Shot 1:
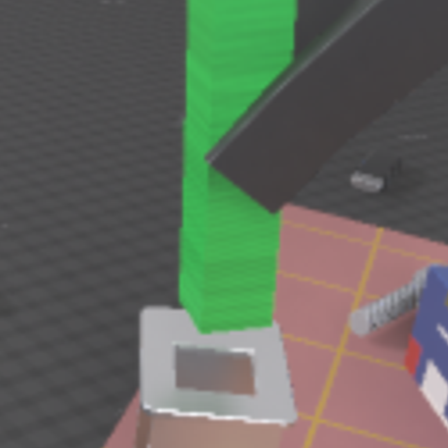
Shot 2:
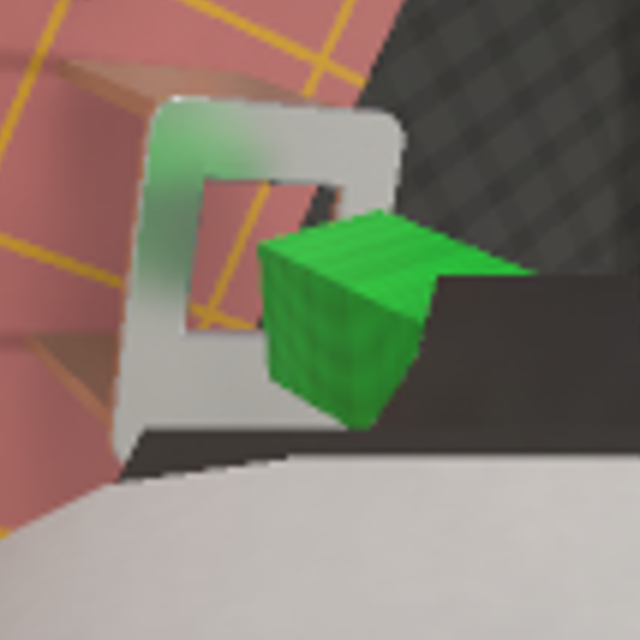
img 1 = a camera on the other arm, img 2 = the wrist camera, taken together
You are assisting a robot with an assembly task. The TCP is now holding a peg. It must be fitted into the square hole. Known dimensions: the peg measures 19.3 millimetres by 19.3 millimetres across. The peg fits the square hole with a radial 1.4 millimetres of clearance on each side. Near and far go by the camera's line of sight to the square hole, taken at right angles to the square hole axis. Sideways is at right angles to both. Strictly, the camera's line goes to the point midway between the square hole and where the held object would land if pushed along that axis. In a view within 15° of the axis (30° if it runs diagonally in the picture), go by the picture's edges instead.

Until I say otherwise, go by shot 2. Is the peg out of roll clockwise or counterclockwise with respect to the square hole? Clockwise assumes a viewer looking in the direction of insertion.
Counterclockwise

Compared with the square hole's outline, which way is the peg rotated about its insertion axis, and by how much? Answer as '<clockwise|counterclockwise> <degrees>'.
counterclockwise 14.4

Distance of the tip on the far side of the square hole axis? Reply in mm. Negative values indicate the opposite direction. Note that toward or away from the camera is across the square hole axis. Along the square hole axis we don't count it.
0.1

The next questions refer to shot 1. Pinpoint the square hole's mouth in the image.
(215, 368)

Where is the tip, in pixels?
(224, 312)

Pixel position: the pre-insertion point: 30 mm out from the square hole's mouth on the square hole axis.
(232, 271)

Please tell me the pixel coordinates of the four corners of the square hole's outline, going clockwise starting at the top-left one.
(173, 343), (252, 351), (258, 395), (175, 387)

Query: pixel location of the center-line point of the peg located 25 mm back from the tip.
(230, 226)

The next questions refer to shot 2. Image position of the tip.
(324, 293)

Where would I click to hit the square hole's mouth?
(265, 260)

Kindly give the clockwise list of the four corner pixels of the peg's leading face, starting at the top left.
(257, 242), (380, 209), (386, 340), (268, 379)

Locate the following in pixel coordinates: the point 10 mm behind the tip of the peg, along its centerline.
(366, 314)

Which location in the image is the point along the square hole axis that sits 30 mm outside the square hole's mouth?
(368, 320)

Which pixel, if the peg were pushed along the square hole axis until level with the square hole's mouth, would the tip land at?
(266, 259)

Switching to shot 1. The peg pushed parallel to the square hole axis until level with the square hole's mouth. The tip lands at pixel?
(214, 368)

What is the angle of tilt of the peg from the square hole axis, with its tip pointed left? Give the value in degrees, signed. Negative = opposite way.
-5.0

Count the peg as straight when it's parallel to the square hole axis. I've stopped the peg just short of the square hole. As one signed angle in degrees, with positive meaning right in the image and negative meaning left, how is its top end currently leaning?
-5.0°
